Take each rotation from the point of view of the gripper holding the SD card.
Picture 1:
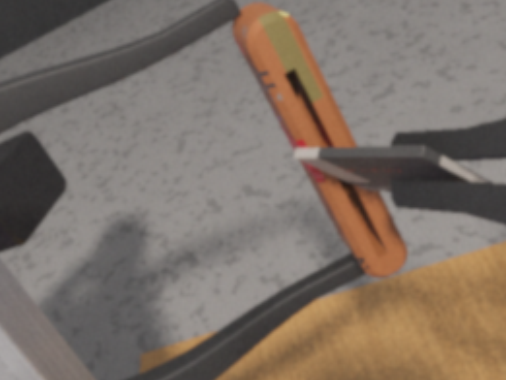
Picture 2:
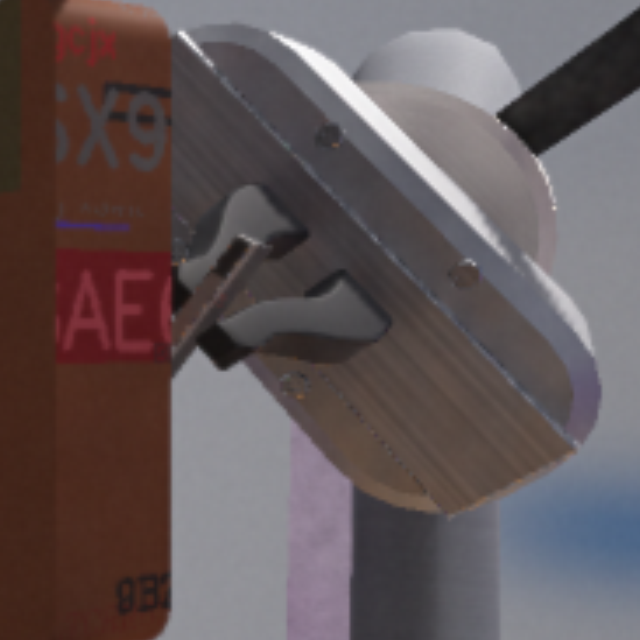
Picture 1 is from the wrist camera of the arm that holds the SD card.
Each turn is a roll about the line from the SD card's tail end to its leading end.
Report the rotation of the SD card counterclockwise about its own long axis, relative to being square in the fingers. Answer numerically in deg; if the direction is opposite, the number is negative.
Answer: -17
